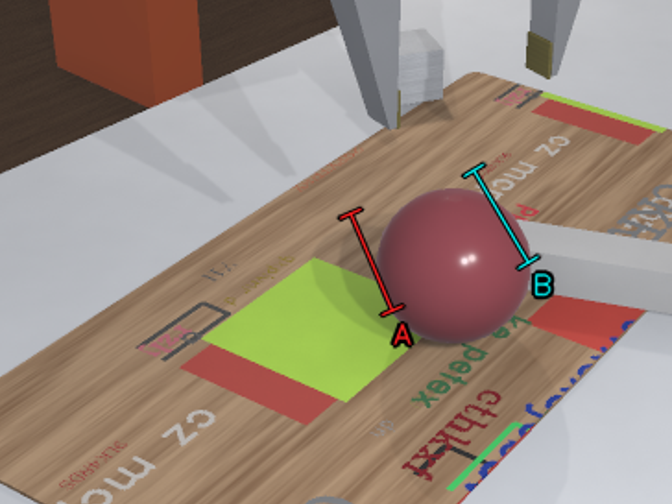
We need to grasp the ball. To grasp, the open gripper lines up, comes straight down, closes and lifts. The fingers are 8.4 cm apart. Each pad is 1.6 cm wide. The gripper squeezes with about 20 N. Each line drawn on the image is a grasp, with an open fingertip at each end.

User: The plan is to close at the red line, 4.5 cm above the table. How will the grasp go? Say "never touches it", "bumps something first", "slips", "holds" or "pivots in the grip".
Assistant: slips
